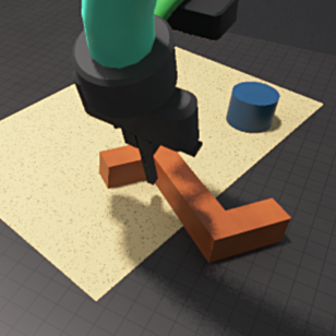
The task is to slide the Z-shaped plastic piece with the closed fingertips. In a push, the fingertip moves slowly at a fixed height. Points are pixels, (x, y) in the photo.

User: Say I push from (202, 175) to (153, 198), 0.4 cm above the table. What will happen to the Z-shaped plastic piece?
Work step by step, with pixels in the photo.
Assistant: In the photo, it goes mostly left.
The center of mass is at (184, 193). Projected to the push's height, it's at (183, 201).
The push's line passes above the center of mass.
Pushing left, above the center of mass, turns it counterclockwise.
Answer: It slides, and turns counterclockwise by about 35° (seen from above).
